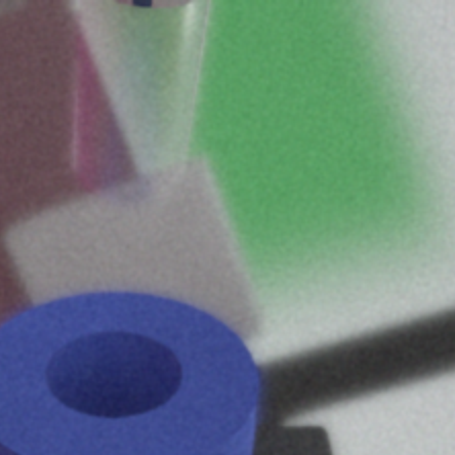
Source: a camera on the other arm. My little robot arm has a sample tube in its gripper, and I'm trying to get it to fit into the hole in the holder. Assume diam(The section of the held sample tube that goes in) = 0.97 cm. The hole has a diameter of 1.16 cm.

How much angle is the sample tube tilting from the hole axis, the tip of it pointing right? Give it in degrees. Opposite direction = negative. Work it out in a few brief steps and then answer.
Tip at x=127, y=170
10 mm back along its center line: x=136, y=79
If it were straight, that would be at x=128, y=63
The difference has a component of 7.8 px right
At about 12.63 px/mm, that's 7.8 / 12.63 = 0.6 mm
Its back end leans asin(0.6 / 10) = 3° that way, so its tip points left
=> -3
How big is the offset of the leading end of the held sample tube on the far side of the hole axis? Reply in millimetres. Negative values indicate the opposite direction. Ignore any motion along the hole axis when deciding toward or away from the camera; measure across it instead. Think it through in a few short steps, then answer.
Tip at x=127, y=170, hole at x=113, y=372
Gap along the axis ≈ 13.1 mm
Pushed straight in, it lands at x=127, y=295
Its miss has a component of 76.7 px farther from the camera
Scale that way ≈ 6.71 px/mm
Offset = 76.7 / 6.71 = 11.4 mm
=> 11.4
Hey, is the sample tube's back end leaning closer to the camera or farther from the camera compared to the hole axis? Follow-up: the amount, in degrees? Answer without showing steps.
Closer, 15°
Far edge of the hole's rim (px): x=114, y=331
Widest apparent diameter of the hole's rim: 137 px
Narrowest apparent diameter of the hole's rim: 86 px
